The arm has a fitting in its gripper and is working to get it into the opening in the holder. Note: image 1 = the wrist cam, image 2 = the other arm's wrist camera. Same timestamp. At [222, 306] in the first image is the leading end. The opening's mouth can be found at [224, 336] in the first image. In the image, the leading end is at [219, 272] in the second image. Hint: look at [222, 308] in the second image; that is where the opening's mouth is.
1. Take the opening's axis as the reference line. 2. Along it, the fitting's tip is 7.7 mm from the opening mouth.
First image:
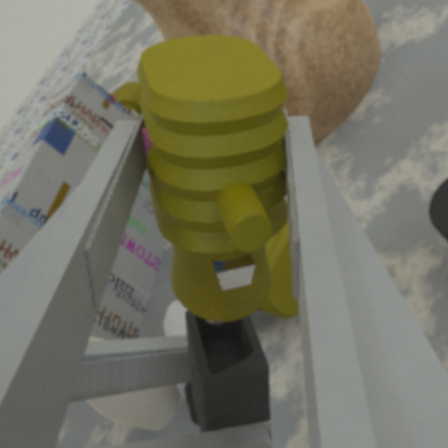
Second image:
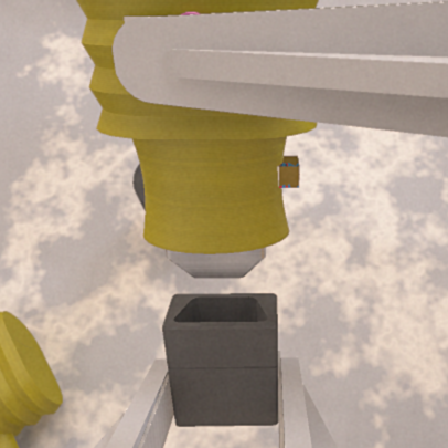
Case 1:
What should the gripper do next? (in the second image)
It's lined up and straight, so slide it straight in.
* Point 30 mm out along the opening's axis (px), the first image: [217, 211]
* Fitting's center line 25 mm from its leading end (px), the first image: [216, 198]
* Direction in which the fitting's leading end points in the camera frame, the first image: [0.00, 0.93, 0.38]
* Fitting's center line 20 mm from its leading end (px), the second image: [211, 160]
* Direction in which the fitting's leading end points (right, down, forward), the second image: [0.00, 0.85, 0.52]
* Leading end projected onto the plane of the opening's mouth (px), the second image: [222, 308]
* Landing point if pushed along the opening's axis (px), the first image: [224, 336]
